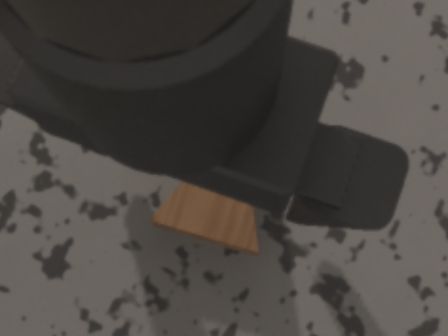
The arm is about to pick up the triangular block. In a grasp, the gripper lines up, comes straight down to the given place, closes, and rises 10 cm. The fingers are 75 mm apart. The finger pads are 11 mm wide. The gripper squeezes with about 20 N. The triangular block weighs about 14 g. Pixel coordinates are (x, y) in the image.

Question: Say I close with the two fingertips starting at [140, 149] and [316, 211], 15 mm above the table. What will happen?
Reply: It's held firmly, and lifts cleanly.
